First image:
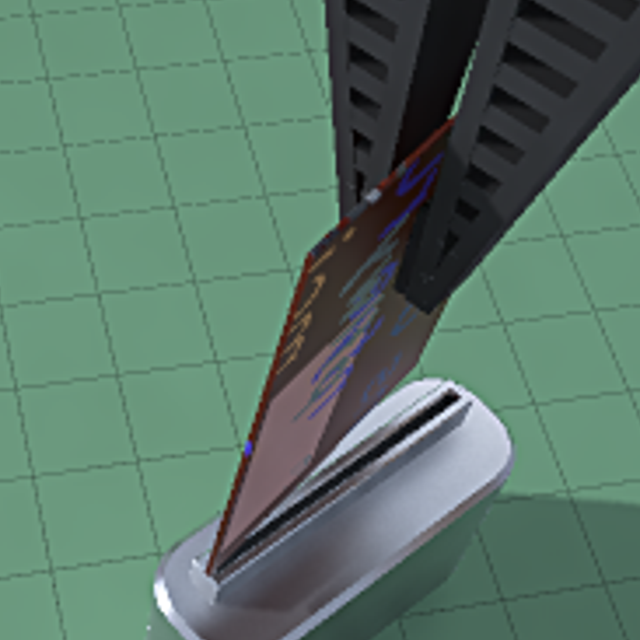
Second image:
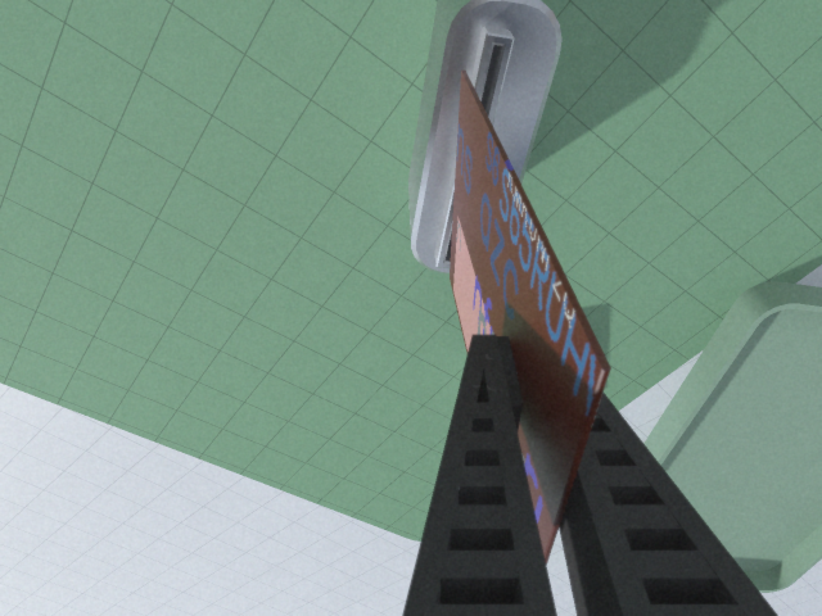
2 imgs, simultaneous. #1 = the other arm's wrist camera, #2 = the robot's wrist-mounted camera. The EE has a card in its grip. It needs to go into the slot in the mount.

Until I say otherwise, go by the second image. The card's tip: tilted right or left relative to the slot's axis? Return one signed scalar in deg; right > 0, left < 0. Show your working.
Tip at (456,186)
50 mm back along its center line: (499,327)
If it were straight, that would be at (481,318)
The difference has a component of 15.8 px right
At about 5.91 px/mm, that's 15.8 / 5.91 = 2.7 mm
Its back end leans asin(2.7 / 50) = 3° that way, so its tip points left
Final answer: -3

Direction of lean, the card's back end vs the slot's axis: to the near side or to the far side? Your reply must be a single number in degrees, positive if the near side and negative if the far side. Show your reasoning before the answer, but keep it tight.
If it were straight, the card would be seen about 27° from end-on
It's seen about 30° from end-on
Its back end leans 30 - 27 = 3° to the far side, so its tip points to the near side
Final answer: -3

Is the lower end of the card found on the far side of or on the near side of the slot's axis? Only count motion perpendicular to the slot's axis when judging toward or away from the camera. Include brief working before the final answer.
The second image: tip at (456,186), slot at (470,167)
The first image: tip at (313,466), slot at (339,477)
Let g be the gap along the axis, d the offset away from the second image's camera, and s the offset to the right in the second image
s ≈ -4.3 mm
In the second image it looks 3.4 mm out along the axis: 0.42 g + 0.91 d + 0.03 s = 3.4
In the first image it looks 0.3 mm out along the axis: 0.54 g - 0.84 d - 0.1 s = 0.3
Solving: g = 3.4 mm, d = 2.3 mm
Final answer: far side

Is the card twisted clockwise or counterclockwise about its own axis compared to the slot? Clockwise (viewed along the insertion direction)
counterclockwise

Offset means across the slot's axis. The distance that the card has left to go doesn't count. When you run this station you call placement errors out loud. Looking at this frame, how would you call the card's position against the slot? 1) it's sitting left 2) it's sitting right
1

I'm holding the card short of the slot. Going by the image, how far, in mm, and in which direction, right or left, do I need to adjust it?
4.3 mm, right
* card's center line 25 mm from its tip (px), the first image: (346,390)
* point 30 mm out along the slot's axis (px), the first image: (376,373)
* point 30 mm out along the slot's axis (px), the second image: (486,230)
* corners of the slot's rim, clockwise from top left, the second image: (493,48), (502,49), (452,261), (445,260)
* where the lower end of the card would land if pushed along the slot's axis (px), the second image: (455,180)
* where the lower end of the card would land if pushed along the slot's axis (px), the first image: (310,477)
